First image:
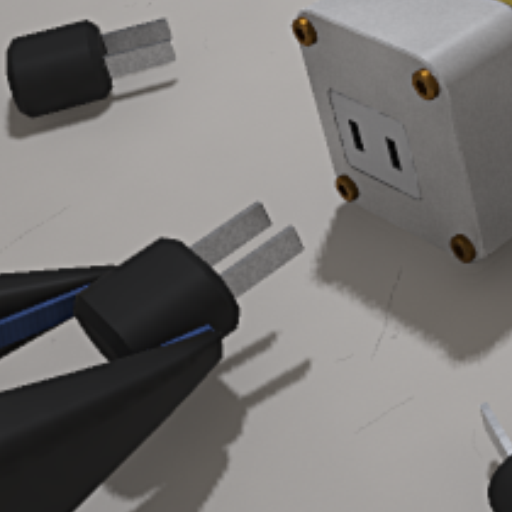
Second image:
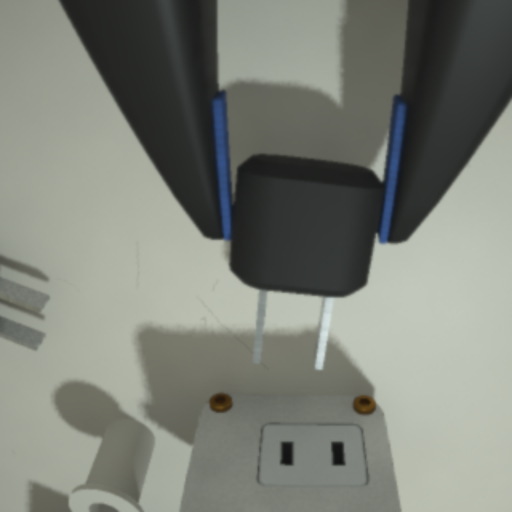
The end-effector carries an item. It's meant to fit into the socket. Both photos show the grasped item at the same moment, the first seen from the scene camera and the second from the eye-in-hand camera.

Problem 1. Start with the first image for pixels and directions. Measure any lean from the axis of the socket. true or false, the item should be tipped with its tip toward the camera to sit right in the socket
false
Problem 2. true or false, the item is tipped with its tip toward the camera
true
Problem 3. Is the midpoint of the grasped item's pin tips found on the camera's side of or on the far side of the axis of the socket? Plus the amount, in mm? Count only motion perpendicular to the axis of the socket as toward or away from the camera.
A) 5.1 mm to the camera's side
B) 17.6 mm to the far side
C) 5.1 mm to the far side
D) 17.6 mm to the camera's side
A
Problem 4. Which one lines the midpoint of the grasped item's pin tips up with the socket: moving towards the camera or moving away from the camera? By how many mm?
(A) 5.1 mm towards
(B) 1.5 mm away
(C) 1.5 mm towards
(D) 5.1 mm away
D
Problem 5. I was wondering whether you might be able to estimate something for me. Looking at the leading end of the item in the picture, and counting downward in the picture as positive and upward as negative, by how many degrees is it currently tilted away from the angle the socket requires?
-2°
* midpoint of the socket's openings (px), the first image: (374, 144)
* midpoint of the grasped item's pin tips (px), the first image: (281, 224)
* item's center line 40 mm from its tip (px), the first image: (107, 345)
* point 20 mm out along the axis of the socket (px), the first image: (301, 191)
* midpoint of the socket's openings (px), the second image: (312, 453)
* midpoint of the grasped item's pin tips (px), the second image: (287, 359)
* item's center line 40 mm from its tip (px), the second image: (312, 167)
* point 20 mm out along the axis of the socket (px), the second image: (315, 393)
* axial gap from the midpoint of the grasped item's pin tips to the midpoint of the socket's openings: 29.5 mm
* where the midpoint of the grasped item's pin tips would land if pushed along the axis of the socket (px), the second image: (287, 454)
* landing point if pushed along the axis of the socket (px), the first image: (392, 152)
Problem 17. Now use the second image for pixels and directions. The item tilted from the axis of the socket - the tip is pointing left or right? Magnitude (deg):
left, 6°
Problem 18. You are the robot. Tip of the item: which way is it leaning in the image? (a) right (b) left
b
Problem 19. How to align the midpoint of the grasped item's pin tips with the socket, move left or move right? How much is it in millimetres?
right, 6.1 mm
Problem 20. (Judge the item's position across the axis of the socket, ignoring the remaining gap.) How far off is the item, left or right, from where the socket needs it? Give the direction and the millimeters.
6.1 mm left
